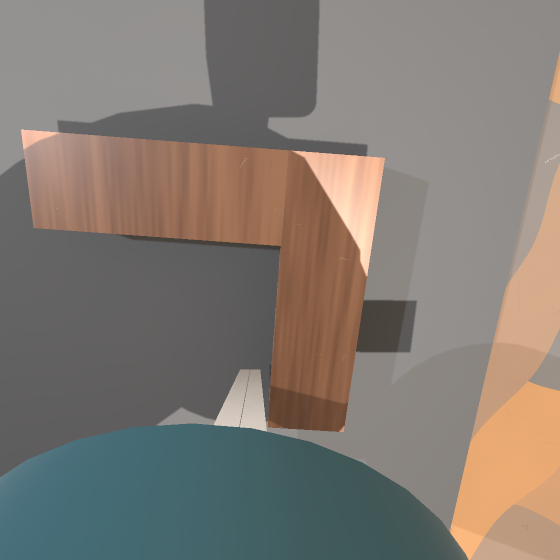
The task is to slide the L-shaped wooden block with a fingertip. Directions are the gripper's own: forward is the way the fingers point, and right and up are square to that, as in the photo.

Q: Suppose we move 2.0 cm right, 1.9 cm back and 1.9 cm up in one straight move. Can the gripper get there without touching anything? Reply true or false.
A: false

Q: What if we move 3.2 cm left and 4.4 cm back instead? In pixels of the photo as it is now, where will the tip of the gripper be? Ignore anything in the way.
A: (98, 478)

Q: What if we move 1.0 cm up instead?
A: (250, 350)
